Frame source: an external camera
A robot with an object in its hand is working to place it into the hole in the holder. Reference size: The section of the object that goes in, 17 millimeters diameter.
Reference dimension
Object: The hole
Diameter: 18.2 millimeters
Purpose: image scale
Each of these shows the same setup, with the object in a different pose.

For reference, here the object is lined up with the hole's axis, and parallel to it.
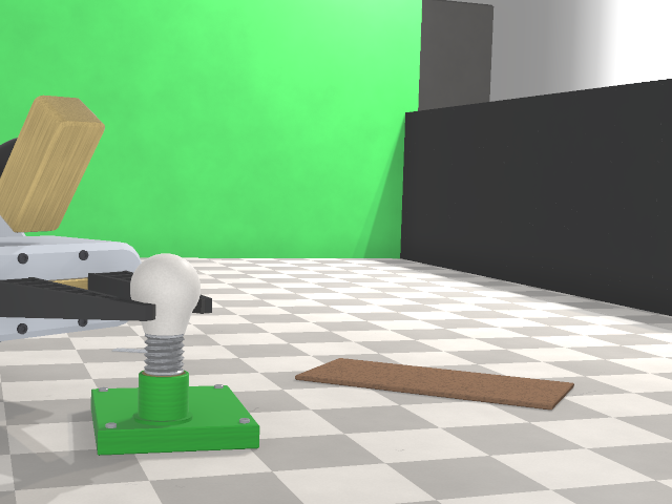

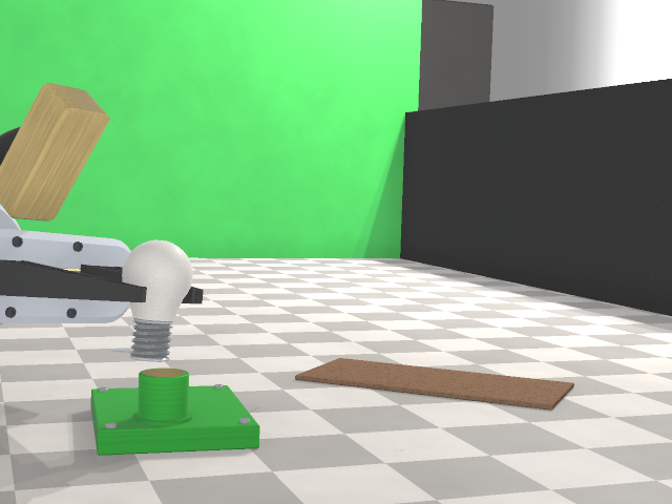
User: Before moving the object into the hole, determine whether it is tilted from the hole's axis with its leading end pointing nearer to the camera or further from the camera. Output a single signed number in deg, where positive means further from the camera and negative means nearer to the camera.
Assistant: -4
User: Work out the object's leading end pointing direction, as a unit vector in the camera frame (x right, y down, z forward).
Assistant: [-0.09, 1.00, -0.01]

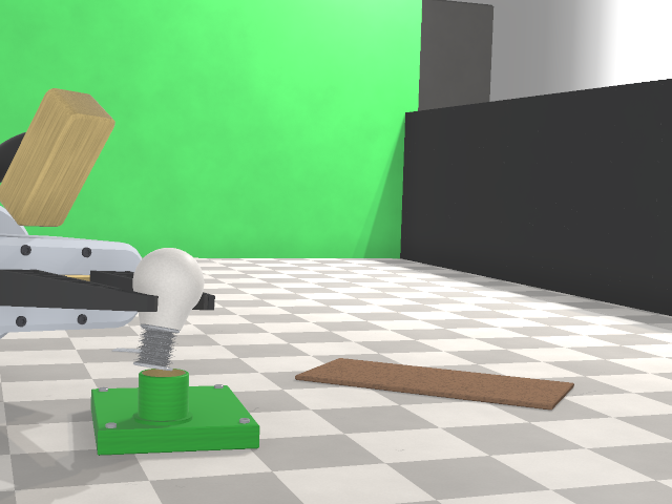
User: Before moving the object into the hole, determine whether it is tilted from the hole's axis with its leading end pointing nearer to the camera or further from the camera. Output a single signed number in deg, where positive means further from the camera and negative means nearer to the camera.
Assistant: -10
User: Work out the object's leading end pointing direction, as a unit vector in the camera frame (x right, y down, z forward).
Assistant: [-0.16, 0.98, -0.13]

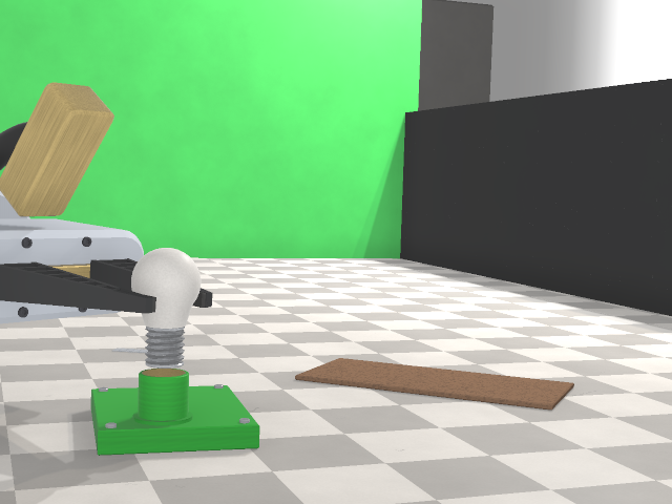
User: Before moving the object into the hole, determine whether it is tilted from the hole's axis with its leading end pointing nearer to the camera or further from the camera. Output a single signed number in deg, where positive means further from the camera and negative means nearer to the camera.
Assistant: 0
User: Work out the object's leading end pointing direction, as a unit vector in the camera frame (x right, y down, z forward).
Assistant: [-0.03, 1.00, 0.07]

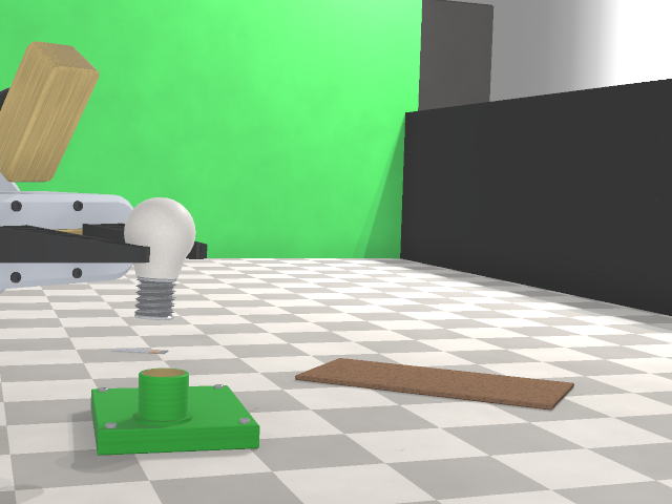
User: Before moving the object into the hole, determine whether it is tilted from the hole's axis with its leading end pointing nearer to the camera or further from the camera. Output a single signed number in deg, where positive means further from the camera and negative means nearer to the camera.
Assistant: -2
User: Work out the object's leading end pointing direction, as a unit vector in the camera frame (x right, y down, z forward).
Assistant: [-0.07, 1.00, 0.03]
